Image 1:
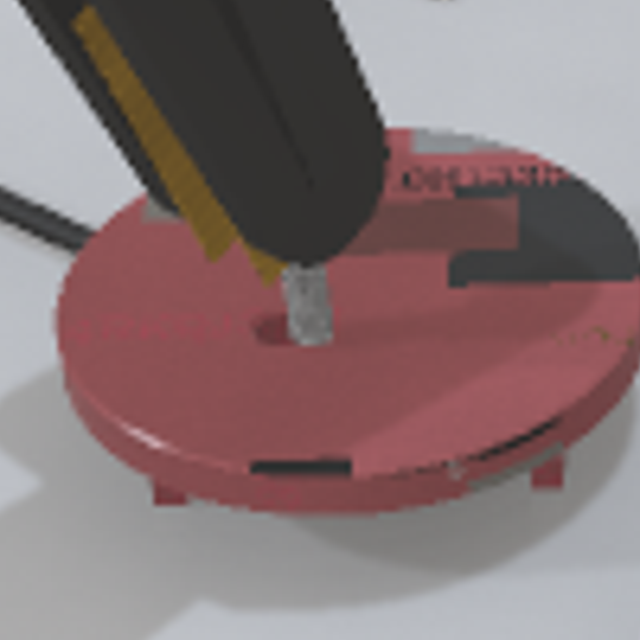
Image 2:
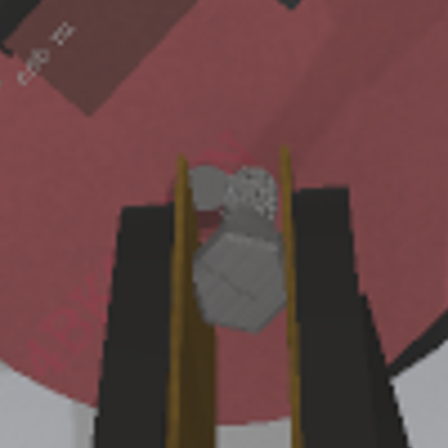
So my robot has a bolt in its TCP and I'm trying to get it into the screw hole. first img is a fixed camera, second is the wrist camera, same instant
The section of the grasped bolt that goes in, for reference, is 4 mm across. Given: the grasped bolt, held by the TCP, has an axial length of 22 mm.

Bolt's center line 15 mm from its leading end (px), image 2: (245,253)
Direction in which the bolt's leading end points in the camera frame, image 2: [0.04, -0.29, 0.95]
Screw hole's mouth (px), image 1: (281,326)
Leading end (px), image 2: (251,191)
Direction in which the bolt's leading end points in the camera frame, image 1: [0.01, 0.79, 0.61]
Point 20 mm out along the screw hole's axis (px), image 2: (206,298)
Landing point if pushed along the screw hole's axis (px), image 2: (251,189)
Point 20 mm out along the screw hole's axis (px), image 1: (256,143)
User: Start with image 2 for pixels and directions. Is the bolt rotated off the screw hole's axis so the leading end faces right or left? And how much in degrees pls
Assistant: Right, 3 degrees
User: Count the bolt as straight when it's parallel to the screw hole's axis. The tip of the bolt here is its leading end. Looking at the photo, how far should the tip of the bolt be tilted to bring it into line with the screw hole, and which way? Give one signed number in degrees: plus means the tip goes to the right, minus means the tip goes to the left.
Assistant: -3°
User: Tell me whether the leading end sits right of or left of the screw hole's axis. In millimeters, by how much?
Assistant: Right, 3.5 mm
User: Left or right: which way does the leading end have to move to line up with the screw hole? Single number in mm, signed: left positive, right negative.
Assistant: 3.5
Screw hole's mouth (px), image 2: (204,199)
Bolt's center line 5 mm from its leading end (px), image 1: (306,288)
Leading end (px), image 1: (312,335)
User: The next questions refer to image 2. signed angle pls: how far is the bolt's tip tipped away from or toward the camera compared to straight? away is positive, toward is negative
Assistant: +2°
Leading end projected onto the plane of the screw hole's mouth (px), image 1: (313,338)
